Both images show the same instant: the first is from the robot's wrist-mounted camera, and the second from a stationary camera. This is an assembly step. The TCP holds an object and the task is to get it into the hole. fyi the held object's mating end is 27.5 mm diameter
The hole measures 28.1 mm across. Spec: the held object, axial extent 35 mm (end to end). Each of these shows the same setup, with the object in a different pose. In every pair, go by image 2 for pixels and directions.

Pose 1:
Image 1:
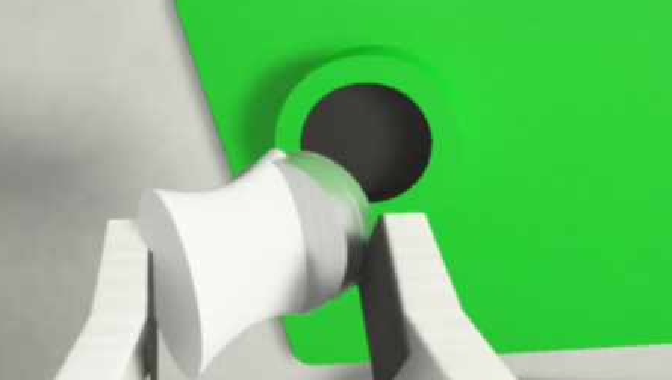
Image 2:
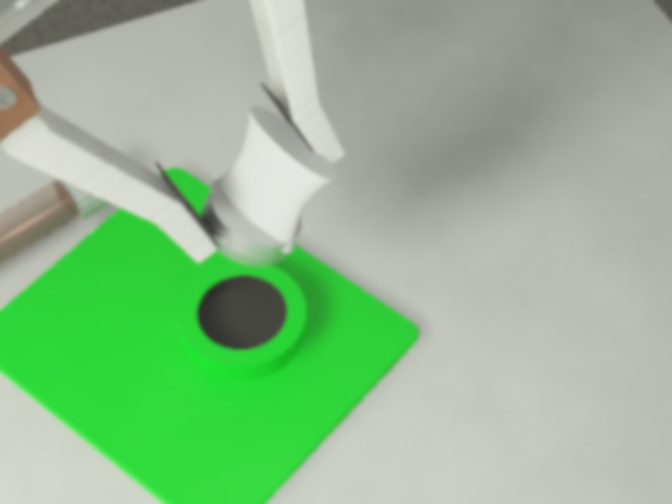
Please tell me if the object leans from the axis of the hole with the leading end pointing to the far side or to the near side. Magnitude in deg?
6.2° to the near side
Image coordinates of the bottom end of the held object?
[244, 231]
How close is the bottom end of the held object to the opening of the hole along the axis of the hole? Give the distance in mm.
33.0 mm

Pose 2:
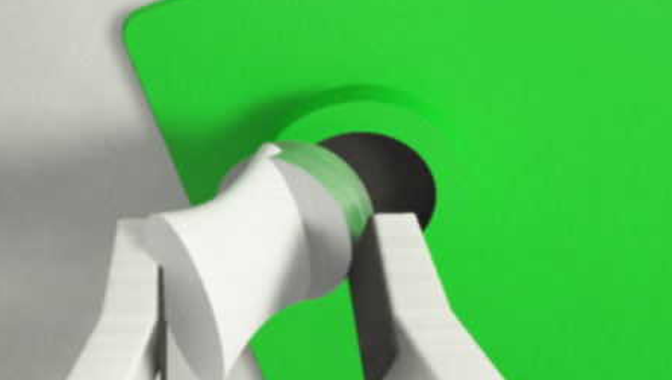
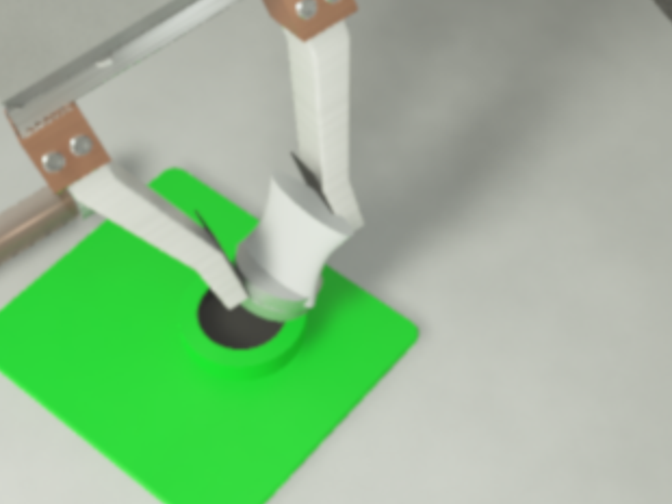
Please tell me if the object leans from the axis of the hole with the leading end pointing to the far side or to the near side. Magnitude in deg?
11.6° to the near side
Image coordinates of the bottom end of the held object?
[268, 289]
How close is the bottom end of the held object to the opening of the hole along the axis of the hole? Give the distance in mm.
6.3 mm

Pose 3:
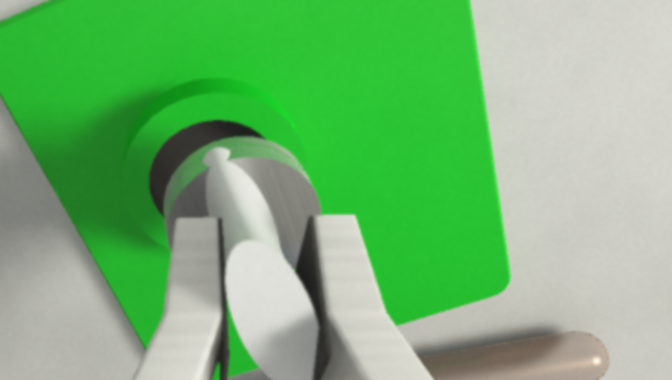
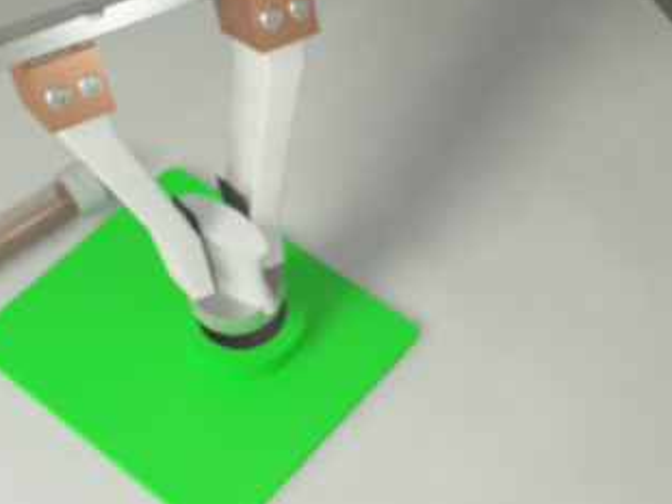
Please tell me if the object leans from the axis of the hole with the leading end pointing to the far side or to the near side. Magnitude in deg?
1.7° to the far side
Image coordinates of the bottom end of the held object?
[237, 295]
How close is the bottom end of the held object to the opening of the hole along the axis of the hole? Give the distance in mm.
15.9 mm

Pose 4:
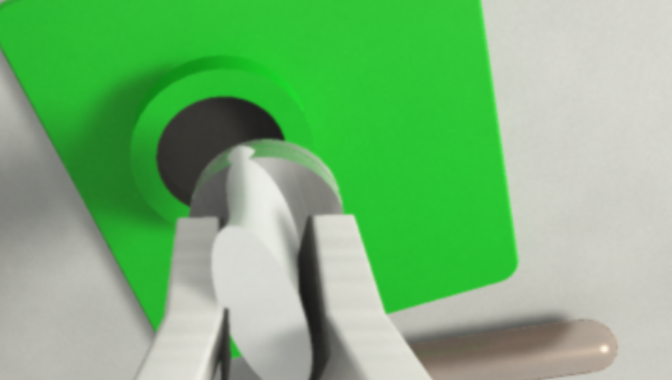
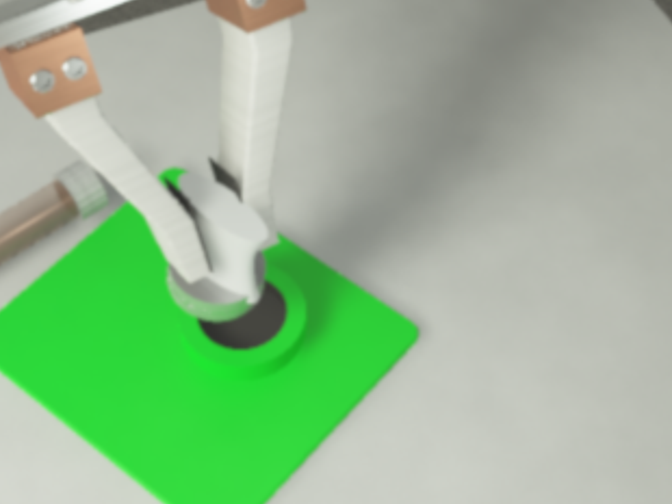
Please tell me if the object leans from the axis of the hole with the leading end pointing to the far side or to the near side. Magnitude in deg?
1.2° to the far side
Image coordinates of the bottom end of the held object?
[215, 283]
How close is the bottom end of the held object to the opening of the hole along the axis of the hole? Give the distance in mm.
20.6 mm

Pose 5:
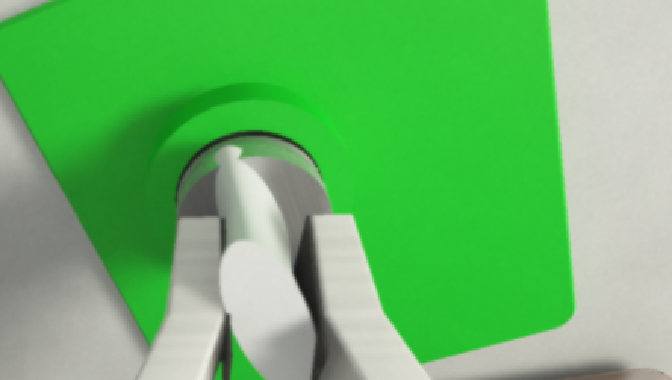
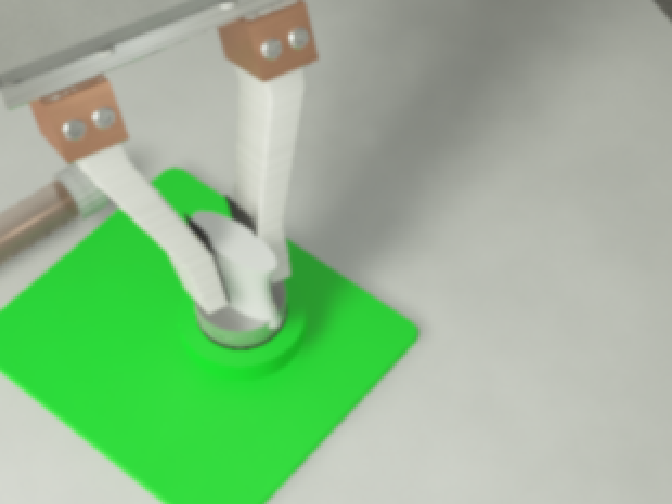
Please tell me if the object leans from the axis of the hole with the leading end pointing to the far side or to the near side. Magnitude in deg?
0.0°
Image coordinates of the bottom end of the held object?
[241, 311]
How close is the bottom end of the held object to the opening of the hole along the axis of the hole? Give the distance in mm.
0.5 mm
